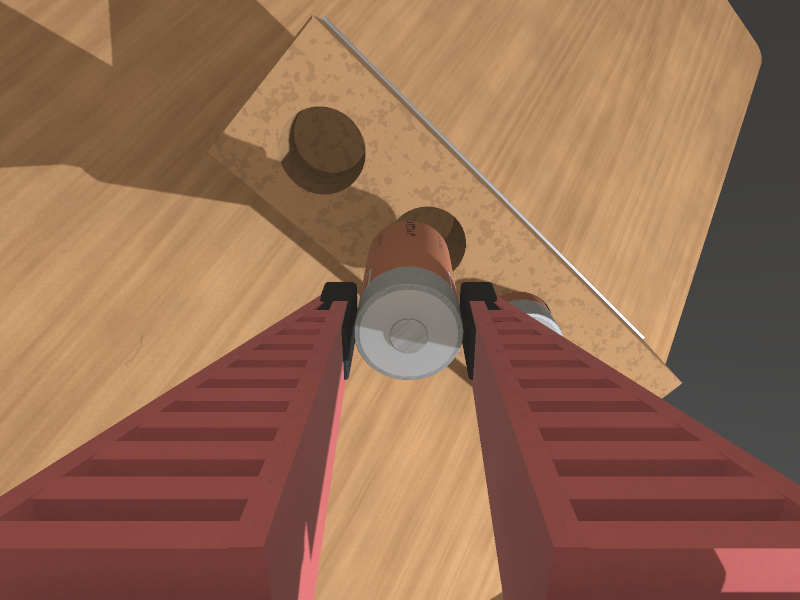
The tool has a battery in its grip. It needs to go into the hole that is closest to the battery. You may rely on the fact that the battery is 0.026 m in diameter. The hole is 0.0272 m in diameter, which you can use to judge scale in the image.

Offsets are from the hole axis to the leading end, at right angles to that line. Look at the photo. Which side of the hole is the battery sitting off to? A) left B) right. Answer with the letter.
A
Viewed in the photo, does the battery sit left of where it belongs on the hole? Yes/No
Yes
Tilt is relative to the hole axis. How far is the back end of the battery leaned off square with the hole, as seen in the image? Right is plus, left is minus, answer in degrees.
-3°
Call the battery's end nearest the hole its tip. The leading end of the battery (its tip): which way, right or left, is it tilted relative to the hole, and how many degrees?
Right, 3°
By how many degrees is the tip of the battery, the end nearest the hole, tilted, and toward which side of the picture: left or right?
3° to the right
